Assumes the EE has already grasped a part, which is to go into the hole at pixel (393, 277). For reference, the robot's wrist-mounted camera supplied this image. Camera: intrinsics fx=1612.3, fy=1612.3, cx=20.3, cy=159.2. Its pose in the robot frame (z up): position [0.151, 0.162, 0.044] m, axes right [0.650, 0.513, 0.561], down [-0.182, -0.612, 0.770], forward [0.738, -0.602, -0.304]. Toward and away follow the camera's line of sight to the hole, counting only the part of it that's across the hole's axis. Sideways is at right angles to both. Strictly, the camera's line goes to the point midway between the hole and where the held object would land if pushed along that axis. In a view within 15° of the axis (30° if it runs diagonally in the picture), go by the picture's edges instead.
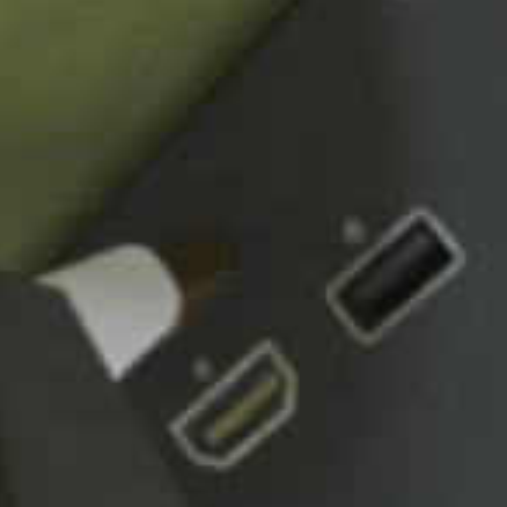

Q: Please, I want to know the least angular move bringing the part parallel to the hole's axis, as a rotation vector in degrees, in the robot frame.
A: [0, -1, 0]

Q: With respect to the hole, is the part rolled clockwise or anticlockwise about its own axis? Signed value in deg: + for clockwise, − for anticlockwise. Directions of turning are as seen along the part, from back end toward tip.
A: 0

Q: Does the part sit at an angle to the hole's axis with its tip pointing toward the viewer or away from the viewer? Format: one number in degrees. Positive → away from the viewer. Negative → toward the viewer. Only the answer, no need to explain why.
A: 1

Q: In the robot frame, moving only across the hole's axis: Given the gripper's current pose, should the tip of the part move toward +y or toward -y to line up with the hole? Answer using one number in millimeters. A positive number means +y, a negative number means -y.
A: 13

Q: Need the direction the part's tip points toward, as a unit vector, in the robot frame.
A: [1.00, -0.01, -0.01]

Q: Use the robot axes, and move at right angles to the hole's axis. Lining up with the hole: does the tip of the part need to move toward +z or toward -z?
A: +z

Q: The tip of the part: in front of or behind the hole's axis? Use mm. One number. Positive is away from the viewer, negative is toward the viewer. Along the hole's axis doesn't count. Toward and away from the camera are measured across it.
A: 15

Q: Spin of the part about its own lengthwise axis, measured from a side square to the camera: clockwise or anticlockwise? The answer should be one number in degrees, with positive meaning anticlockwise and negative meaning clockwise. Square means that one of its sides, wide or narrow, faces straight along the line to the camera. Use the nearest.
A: 17

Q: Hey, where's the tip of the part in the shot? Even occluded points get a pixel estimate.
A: (197, 280)

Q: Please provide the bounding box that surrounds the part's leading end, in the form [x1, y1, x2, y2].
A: [146, 222, 251, 335]

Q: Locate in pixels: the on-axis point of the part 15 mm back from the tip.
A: (99, 323)

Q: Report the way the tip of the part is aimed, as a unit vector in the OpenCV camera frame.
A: [0.64, -0.19, 0.75]

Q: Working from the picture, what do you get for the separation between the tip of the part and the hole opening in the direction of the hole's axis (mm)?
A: 6 mm

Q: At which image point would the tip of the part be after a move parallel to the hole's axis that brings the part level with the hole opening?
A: (234, 264)

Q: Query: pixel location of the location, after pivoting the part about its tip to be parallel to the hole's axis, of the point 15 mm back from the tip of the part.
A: (97, 322)

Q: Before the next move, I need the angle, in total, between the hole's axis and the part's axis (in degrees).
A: 1°
